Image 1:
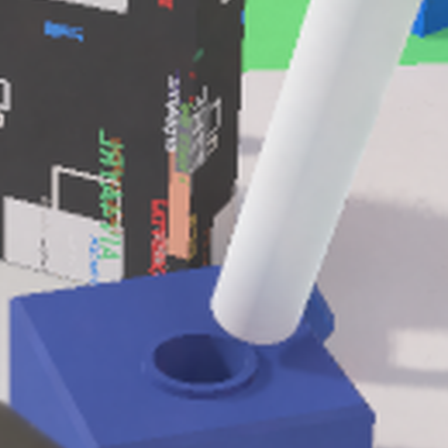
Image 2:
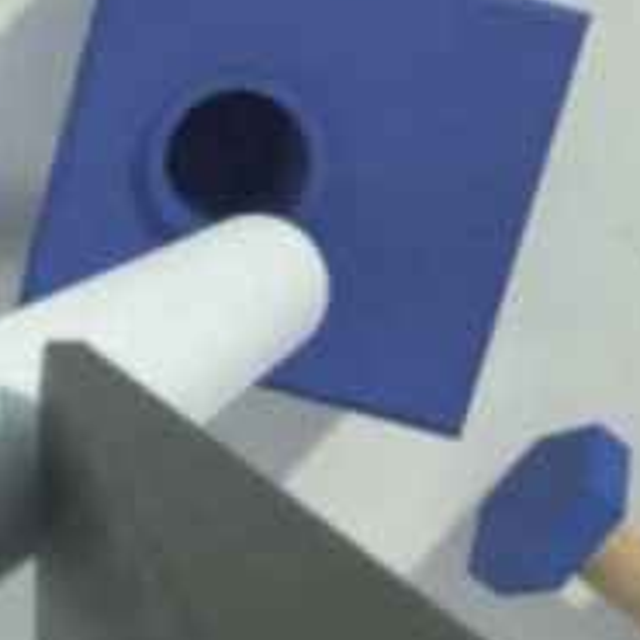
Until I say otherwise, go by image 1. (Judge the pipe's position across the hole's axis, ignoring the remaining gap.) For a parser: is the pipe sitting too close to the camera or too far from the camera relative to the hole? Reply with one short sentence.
It is too far from the camera.
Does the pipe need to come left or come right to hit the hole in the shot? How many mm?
Left, 7 mm
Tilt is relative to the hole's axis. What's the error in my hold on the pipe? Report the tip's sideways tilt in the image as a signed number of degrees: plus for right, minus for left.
-11°
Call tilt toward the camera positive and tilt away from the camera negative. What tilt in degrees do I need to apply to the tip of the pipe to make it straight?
+17°
